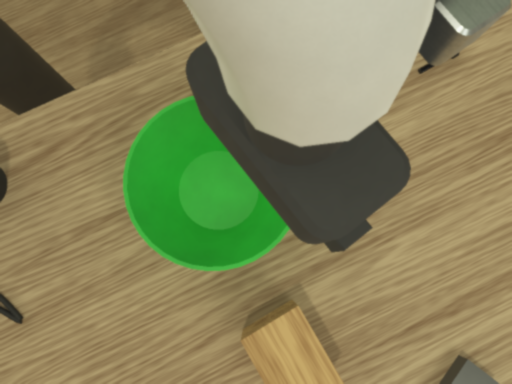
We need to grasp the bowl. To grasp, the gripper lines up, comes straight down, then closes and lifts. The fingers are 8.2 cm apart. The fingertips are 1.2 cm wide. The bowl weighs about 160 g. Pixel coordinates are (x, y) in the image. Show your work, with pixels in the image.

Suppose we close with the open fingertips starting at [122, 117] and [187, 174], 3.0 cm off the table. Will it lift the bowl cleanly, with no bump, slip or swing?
Way in: clear.
The fingers overlap it by 3.0 cm from their tips.
Width at the pads: 2.2 cm
Once gripped, the pads press on it about 20° from head-on.
Weight: about 160 g
Center of mass: [216, 186], 6.6 cm horizontally from the middle of where it's gripped
That's more twist than the pads can resist.
Answer: No.
